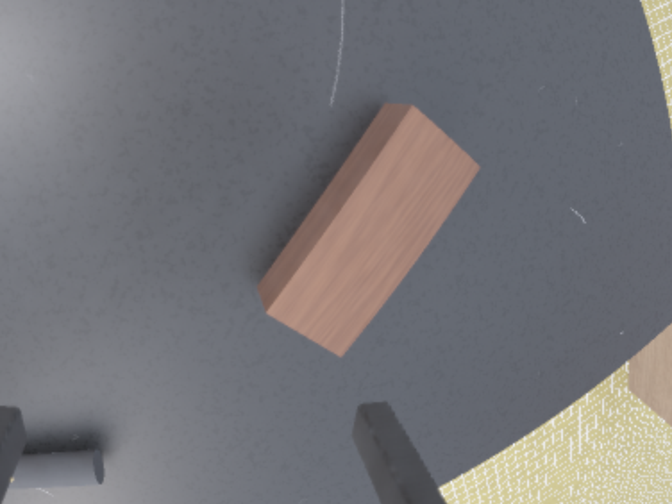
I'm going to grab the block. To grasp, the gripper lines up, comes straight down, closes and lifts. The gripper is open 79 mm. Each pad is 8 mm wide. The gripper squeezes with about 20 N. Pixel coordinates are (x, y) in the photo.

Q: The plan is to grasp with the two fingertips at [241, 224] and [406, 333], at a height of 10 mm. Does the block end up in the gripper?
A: Yes.
